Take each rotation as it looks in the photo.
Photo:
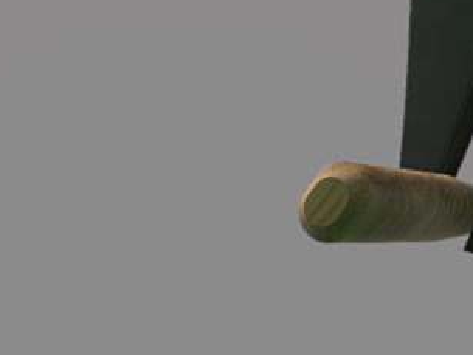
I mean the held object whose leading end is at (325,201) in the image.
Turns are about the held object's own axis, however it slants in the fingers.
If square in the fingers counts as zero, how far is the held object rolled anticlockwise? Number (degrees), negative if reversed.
-18
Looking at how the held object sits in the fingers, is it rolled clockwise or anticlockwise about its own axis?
Clockwise
